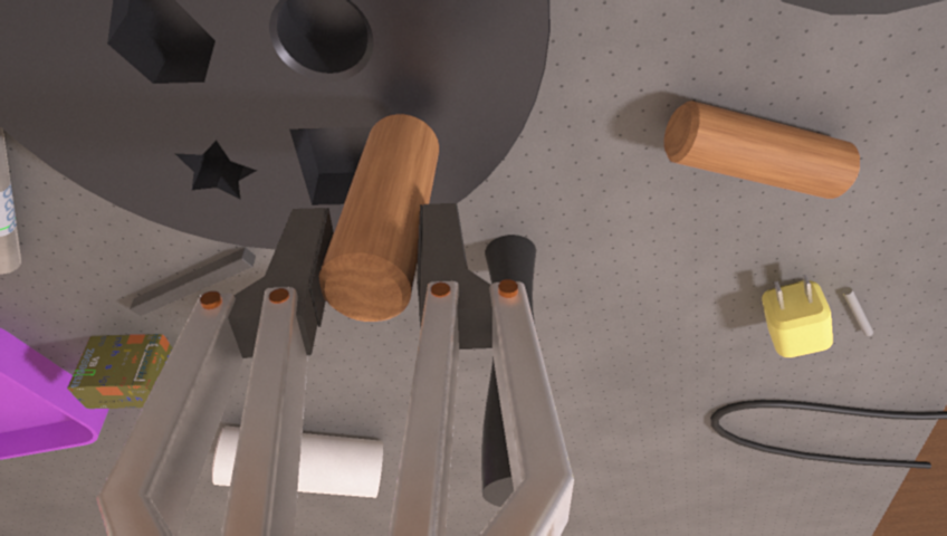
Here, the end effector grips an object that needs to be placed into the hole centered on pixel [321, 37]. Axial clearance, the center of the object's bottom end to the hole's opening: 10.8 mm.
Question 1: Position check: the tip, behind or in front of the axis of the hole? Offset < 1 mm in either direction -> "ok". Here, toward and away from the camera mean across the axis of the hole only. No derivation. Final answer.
behind
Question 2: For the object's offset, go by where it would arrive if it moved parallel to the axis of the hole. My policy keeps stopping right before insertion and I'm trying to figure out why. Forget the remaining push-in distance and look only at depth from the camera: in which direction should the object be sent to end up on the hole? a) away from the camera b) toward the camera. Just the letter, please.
b
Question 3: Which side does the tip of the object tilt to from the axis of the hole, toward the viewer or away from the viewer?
away
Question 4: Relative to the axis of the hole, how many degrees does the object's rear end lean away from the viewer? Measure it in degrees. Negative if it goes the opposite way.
-7.1
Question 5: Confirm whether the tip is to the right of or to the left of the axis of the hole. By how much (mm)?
30 mm right
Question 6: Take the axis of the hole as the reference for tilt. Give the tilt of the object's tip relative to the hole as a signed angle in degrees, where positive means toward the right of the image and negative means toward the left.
+5.9°
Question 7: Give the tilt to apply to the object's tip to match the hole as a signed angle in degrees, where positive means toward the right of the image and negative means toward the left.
-5.9°
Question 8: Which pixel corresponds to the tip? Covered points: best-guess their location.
[404, 143]
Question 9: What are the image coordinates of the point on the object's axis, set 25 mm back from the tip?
[392, 186]
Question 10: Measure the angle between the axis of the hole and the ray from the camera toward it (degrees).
32.1
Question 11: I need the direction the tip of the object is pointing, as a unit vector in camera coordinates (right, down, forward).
[0.06, -0.65, 0.75]
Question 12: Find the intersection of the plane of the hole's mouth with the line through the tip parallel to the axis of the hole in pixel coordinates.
[406, 123]
